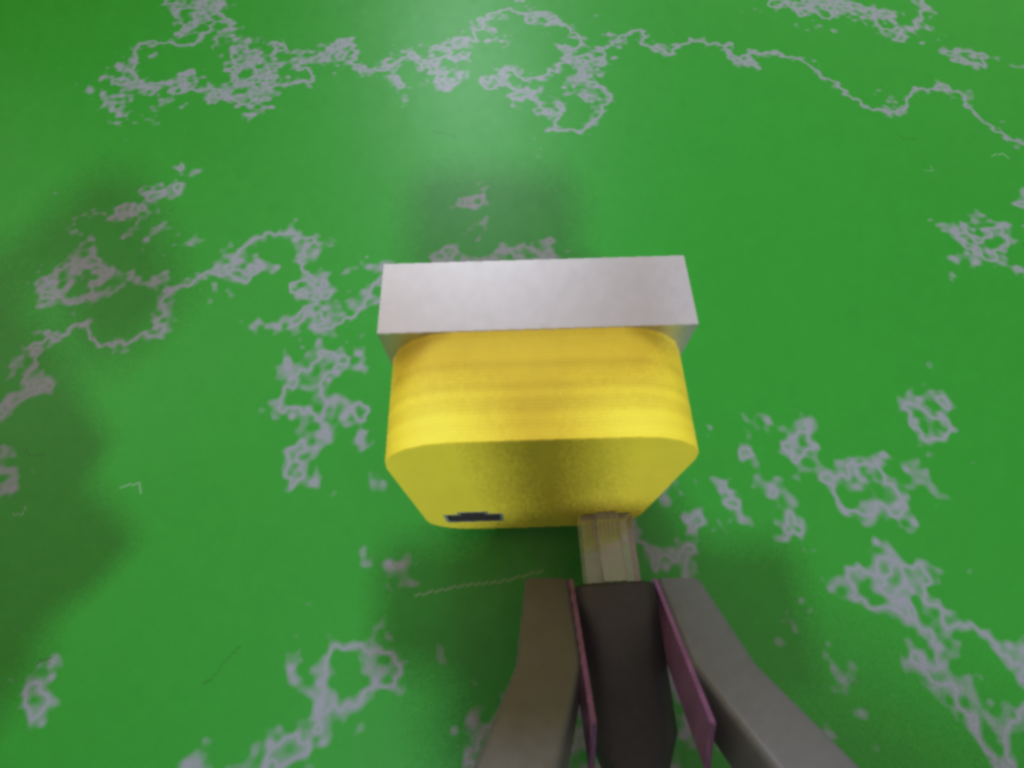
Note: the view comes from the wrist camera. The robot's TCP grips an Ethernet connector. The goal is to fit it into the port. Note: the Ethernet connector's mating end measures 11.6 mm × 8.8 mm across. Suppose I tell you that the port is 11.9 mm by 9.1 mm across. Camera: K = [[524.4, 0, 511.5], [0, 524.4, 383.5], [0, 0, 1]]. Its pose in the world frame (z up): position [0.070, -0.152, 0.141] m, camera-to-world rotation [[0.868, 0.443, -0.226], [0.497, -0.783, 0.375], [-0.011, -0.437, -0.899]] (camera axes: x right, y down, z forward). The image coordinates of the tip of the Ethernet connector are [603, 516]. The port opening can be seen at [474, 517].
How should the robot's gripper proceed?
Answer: Move the Ethernet connector 29.8 mm left and 3.1 mm closer to the camera. Then guide it straight in.

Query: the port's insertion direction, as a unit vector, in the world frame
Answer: [-0.52, 0.85, 0.00]

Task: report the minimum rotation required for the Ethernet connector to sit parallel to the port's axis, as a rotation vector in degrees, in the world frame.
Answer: [1, 1, -1]

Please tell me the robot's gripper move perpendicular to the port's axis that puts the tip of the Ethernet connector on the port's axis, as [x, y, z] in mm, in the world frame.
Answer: [-25.5, -15.6, 1.7]
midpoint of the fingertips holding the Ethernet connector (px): [611, 596]
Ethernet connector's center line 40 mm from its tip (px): [628, 719]
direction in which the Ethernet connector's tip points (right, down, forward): [-0.05, -0.89, 0.45]
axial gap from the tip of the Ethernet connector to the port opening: 0.3 mm
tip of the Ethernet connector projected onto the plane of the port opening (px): [603, 515]
